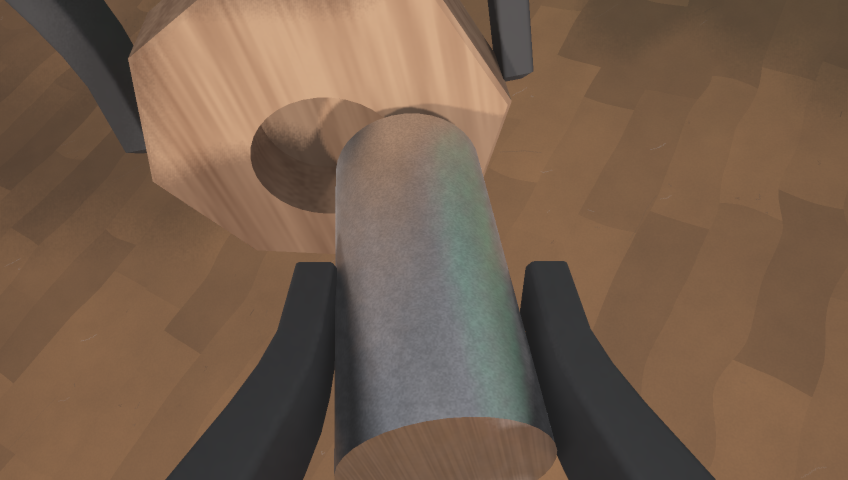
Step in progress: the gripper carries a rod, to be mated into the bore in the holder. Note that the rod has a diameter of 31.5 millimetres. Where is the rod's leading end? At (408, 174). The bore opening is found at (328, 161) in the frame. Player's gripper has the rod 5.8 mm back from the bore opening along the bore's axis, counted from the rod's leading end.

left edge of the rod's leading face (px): (336, 177)
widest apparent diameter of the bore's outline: 153 px
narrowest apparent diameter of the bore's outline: 115 px
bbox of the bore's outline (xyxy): [250, 98, 403, 213]
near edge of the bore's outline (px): (320, 97)
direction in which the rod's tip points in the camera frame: [-0.10, -0.72, 0.69]
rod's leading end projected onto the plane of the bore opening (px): (406, 157)
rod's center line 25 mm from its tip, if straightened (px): (418, 262)
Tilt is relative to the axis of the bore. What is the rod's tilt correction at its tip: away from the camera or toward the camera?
The tip needs 3° toward the camera.
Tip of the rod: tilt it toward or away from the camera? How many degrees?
Toward, 3°
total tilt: 3 degrees
